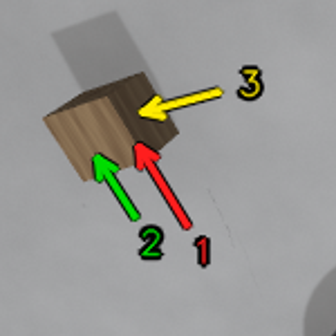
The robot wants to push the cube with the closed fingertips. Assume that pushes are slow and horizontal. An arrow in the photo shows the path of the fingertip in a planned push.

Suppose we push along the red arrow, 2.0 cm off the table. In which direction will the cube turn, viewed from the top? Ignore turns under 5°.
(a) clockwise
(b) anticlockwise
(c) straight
b
